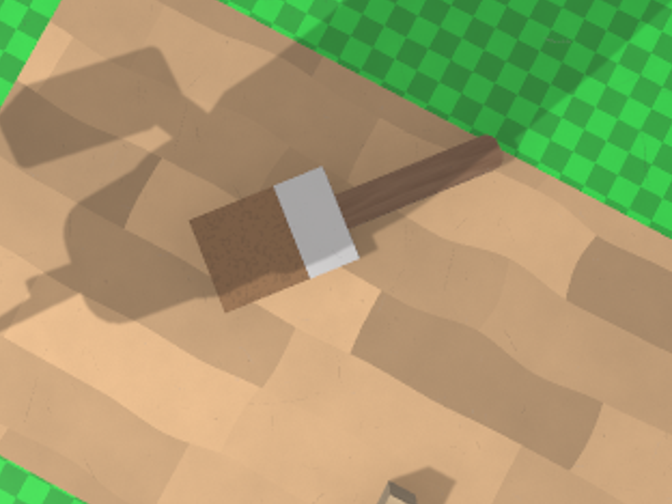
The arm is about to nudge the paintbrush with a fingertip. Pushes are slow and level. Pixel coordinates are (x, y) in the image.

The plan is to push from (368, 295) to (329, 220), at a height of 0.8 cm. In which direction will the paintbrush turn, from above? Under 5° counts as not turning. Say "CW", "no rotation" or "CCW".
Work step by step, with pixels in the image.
In the image, it goes mostly up.
The center of mass is at (327, 218).
The push's line passes through the center of mass.
Pushing up, through the center of mass, slides it with almost no turn.
Answer: no rotation
